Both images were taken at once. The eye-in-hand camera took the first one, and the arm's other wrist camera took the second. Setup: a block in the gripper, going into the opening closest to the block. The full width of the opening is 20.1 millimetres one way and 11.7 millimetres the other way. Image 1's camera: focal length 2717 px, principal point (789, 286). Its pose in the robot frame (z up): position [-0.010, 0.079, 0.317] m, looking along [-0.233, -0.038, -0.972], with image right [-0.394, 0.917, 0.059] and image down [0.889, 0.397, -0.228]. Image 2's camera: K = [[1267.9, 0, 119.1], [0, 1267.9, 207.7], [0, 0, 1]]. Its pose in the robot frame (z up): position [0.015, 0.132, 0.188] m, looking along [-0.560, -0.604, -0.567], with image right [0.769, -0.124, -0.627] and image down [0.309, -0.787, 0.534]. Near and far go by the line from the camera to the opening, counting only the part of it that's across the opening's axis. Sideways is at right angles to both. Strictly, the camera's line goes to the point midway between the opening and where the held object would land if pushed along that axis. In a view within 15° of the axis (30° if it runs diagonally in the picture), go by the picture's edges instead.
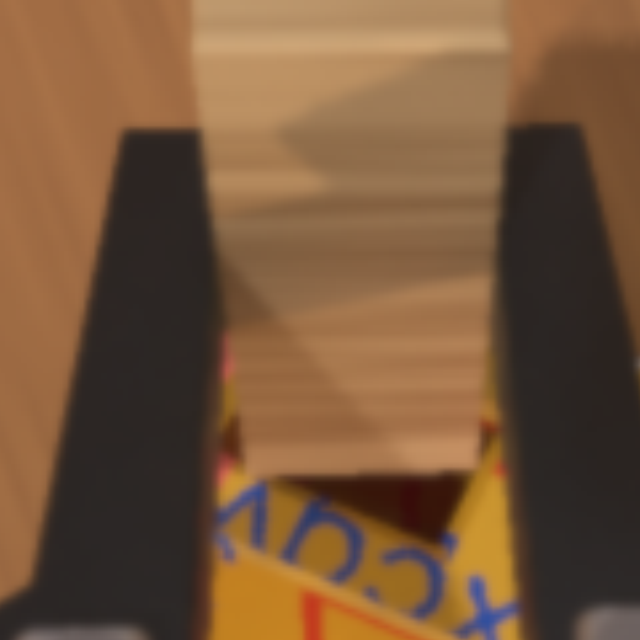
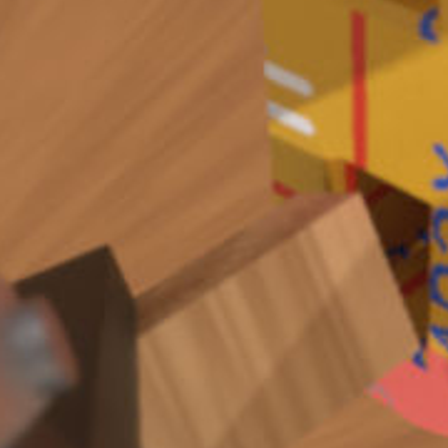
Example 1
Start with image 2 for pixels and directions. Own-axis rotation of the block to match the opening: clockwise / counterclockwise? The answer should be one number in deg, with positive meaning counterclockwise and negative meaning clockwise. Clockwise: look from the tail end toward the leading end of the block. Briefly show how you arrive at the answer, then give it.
Across its leading end, its midline runs from (333, 194) to (390, 337)
Matched to the opening, that would run from (360, 203) to (363, 326)
So it's rolled about 27° counterclockwise
=> -27

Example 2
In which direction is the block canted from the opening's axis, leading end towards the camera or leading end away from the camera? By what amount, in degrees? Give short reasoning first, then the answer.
If it were straight, the block would be seen about 56° from end-on
It's seen about 57° from end-on
Its tail end leans 57 - 56 = 1° away from the camera, so its leading end points towards the camera
=> Towards, 1 degree

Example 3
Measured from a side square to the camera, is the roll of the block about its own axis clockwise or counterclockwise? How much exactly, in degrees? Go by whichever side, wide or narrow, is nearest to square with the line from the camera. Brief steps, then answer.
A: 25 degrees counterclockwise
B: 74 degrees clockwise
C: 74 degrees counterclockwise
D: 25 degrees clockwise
Across its leading end, its midline runs from (333, 194) to (390, 337)
Square to the camera, that would run from (314, 200) to (410, 334)
So it's rolled about 25° clockwise
=> D
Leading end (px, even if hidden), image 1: (361, 418)
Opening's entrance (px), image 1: (357, 431)
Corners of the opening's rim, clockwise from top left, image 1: (278, 322), (500, 419), (439, 543), (211, 443)
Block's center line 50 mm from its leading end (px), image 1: (354, 125)
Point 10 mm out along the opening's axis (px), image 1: (356, 386)
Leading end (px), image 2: (362, 267)
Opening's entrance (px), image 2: (376, 262)
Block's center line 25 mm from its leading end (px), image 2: (182, 391)
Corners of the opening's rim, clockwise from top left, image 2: (333, 164), (422, 210), (418, 357), (337, 307)
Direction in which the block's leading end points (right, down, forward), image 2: [0.78, -0.46, 0.43]
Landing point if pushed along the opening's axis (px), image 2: (372, 259)
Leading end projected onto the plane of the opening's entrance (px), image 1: (361, 425)
